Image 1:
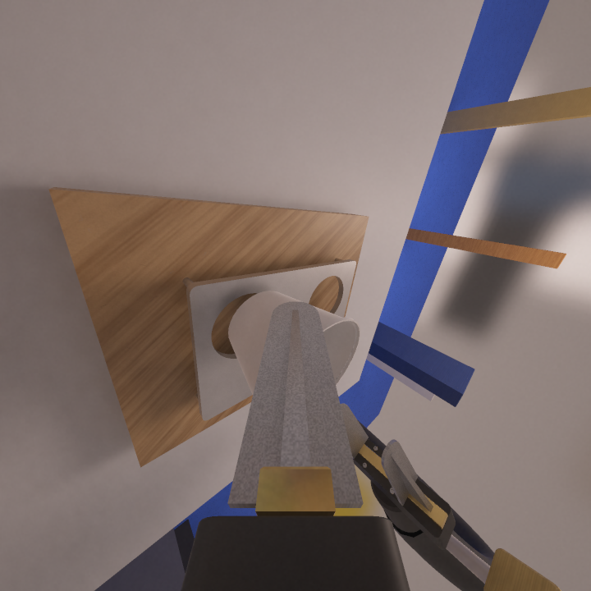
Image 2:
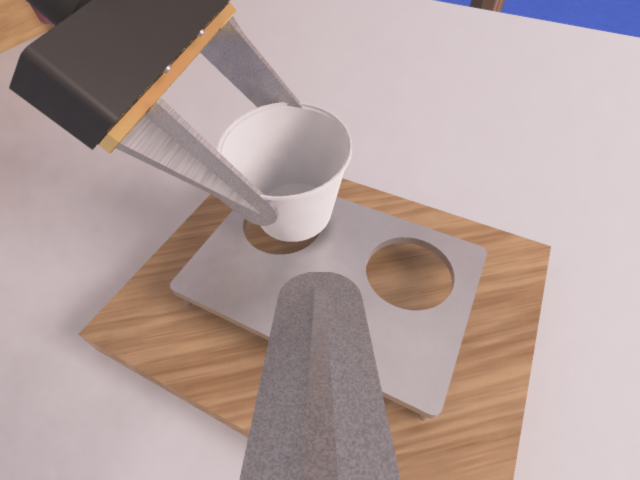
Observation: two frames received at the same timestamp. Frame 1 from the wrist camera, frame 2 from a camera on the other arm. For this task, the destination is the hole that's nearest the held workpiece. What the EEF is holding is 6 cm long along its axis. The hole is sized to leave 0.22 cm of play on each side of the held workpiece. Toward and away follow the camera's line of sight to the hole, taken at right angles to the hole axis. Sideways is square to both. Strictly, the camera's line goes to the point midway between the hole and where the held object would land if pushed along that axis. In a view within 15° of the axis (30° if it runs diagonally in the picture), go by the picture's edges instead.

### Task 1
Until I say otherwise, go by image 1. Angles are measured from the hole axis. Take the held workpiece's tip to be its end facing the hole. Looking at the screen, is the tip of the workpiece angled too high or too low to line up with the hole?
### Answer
Too high
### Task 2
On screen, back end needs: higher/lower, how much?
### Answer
Higher, 3°
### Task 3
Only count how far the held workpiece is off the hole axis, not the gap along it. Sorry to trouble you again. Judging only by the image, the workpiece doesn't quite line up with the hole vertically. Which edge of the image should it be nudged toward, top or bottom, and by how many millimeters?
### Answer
Bottom, 9 mm
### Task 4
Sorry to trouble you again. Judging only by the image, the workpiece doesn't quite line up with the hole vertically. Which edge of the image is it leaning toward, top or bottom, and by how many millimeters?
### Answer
Top, 9 mm
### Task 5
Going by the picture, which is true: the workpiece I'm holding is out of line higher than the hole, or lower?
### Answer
higher
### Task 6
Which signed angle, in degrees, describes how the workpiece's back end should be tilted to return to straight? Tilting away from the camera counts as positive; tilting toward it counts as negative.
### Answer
-4°
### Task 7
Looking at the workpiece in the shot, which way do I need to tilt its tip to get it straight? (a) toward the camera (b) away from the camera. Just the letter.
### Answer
b
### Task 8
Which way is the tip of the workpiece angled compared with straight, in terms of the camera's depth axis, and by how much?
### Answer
Toward the camera, 4°
